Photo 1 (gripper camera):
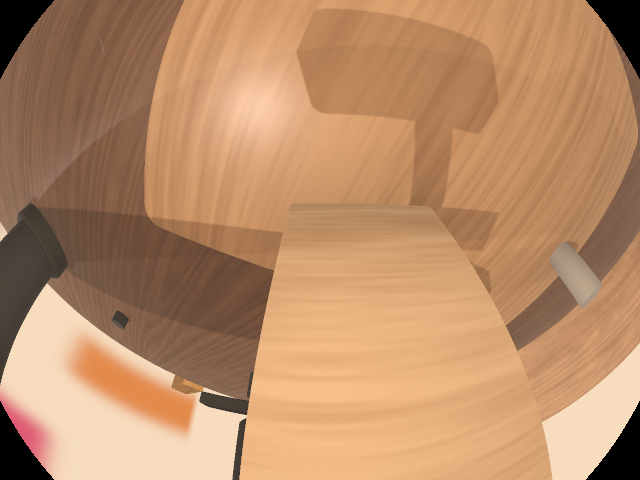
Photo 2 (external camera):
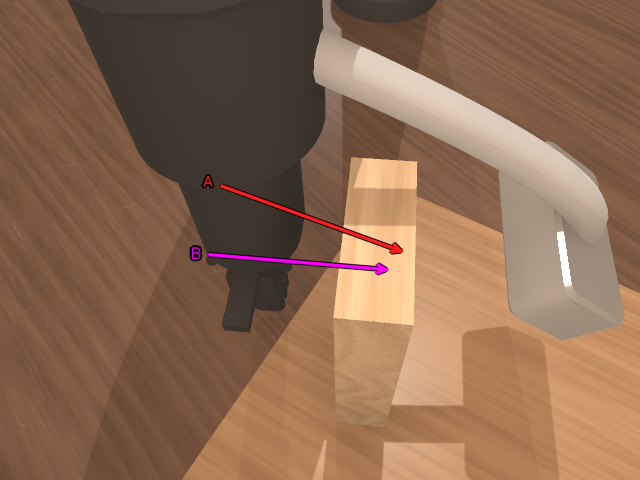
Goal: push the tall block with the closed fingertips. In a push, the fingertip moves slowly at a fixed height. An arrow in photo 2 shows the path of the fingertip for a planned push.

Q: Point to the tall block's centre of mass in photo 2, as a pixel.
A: (370, 311)
